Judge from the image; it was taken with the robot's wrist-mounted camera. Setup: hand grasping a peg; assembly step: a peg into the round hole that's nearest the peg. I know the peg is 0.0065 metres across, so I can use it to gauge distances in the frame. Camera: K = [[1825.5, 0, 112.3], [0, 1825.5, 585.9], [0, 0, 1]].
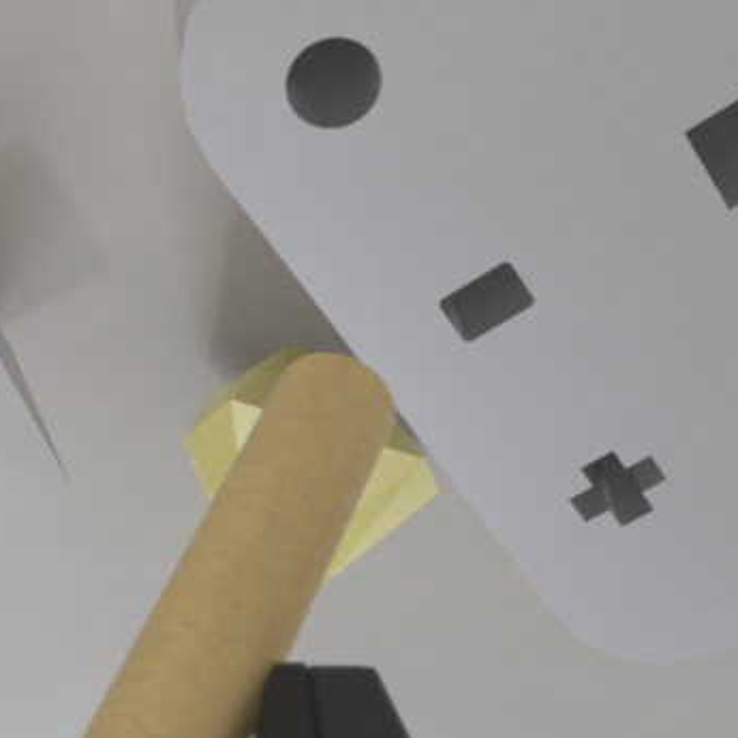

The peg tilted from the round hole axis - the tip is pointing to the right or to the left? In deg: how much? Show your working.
Tip at (336, 402)
20 mm back along its center line: (213, 646)
If it were straight, that would be at (380, 650)
The difference has a component of 163.1 px to the left
At about 22.45 px/mm, that's 163.1 / 22.45 = 7.3 mm
Its rear end leans asin(7.3 / 20) = 21° that way, so its tip points to the right
So: right, 21°
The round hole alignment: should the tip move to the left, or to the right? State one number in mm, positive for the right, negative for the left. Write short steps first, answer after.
Tip at (336, 402), round hole at (333, 83)
Gap along the axis ≈ 40.5 mm
Pushed straight in, it lands at (281, 84)
Its miss has a component of 51.3 px to the left
Scale that way ≈ 14.47 px/mm
Offset = 51.3 / 14.47 = 3.5 mm
So: 3.5
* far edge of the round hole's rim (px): (341, 127)
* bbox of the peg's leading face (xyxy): [278, 349, 396, 452]
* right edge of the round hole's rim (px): (380, 72)
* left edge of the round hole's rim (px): (286, 95)
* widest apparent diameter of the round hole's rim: 98 px
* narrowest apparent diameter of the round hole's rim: 89 px
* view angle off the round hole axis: 24°
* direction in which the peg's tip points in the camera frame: [0.36, -0.62, 0.69]
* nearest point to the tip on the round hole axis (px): (405, 400)
